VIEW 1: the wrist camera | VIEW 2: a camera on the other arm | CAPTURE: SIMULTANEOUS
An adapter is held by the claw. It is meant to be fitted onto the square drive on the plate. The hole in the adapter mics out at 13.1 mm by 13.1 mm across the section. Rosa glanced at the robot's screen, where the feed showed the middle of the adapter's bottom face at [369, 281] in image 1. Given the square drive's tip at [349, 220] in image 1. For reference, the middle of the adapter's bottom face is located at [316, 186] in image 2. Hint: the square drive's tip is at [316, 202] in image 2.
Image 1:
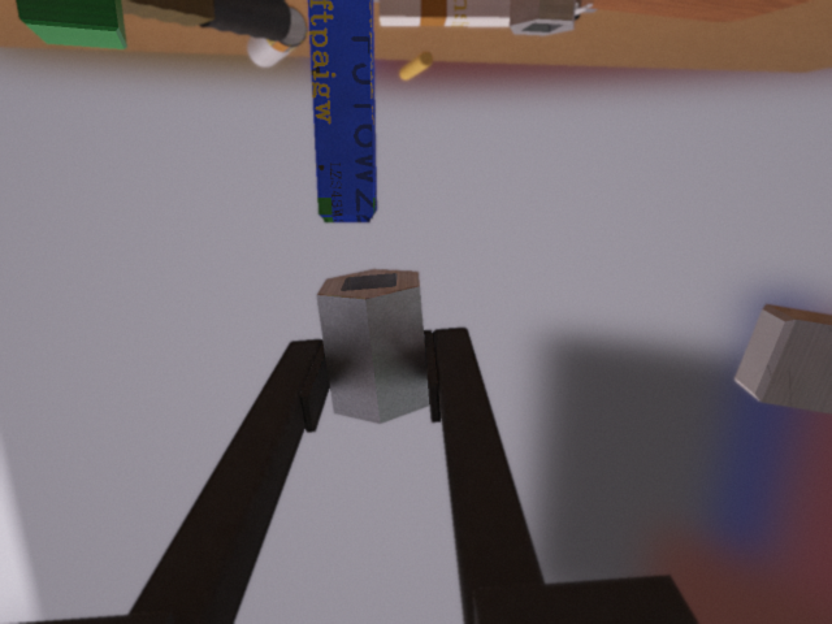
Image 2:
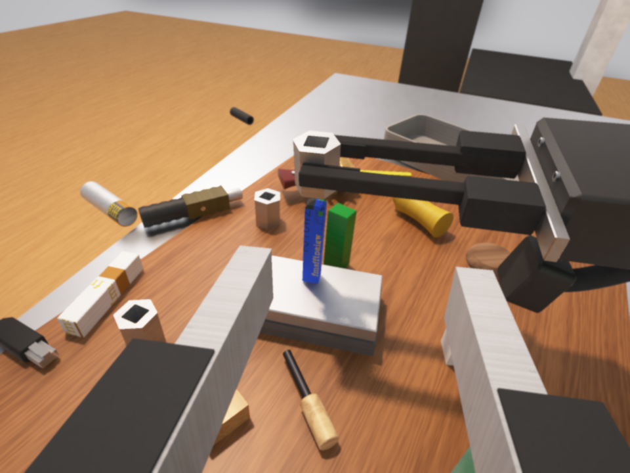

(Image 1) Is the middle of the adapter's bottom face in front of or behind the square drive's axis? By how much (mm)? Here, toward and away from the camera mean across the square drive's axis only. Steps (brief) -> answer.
Image 1: leading end at [369, 281], square drive at [349, 220]
Image 2: leading end at [316, 186], square drive at [316, 202]
Let g be the gap along the axis, d the offset away from image 1's camera, and s the offset to the right in image 1
s ≈ 4.5 mm
In image 1 it looks 14.6 mm out along the axis: 0.99 g - 0.1 d = 14.6
In image 2 it looks -0.2 mm across the axis (right is positive): -0.96 d - 0.27 s = -0.2
Solving: g = 14.6 mm, d = -1.1 mm
Answer: in front, 1.1 mm
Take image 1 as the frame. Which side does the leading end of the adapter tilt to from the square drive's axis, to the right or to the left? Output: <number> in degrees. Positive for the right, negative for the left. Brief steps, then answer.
Leading end at [369, 281]
30 mm back along its center line: [382, 392]
If it were straight, that would be at [372, 395]
The difference has a component of 10.2 px to the right
At about 3.87 px/mm, that's 10.2 / 3.87 = 2.6 mm
Its back end leans asin(2.6 / 30) = 5° that way, so its leading end points to the left
Answer: -5
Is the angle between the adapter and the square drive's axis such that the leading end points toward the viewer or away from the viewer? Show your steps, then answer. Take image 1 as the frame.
Leading end at [369, 281]
30 mm back along its center line: [382, 392]
If it were straight, that would be at [372, 395]
The difference has a component of 1.6 px away from the viewer
At about 1.64 px/mm, that's 1.6 / 1.64 = 1.0 mm
Its back end leans asin(1.0 / 30) = 2° that way, so its leading end points toward the viewer
Answer: toward
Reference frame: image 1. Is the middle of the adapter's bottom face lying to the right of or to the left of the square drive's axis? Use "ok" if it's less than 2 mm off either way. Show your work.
Leading end at [369, 281], square drive at [349, 220]
Gap along the axis ≈ 14.6 mm
Pushed straight on, it lands at [368, 221]
Its miss has a component of 19.1 px to the right
Scale that way ≈ 4.26 px/mm
Offset = 19.1 / 4.26 = 4.5 mm
Answer: right
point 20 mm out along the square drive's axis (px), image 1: [352, 302]
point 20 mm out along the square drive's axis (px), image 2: [317, 175]
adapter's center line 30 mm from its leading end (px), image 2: [316, 143]
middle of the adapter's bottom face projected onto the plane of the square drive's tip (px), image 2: [315, 206]
